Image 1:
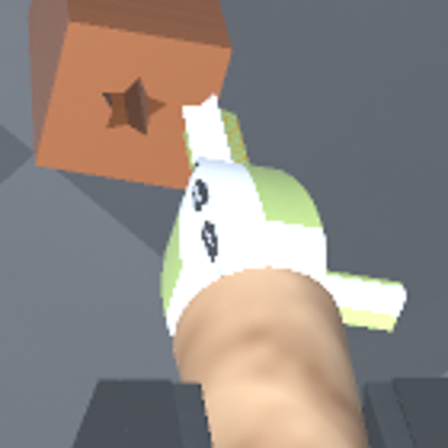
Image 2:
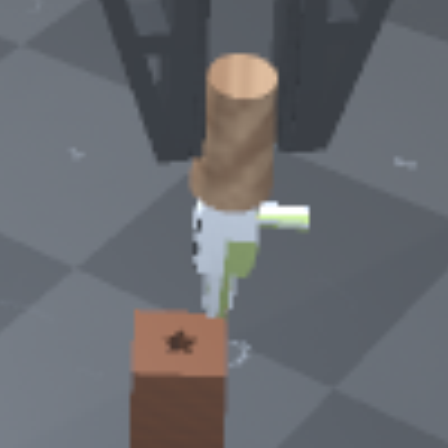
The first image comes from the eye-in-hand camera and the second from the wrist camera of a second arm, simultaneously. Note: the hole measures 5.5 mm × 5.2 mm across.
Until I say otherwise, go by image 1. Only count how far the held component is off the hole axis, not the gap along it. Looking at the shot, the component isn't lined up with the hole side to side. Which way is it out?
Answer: Right
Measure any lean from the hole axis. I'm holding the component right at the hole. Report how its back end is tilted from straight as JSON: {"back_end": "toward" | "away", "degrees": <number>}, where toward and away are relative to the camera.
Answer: {"back_end": "away", "degrees": 5}
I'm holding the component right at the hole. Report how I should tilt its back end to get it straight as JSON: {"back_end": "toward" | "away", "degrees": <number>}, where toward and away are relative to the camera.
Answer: {"back_end": "toward", "degrees": 5}
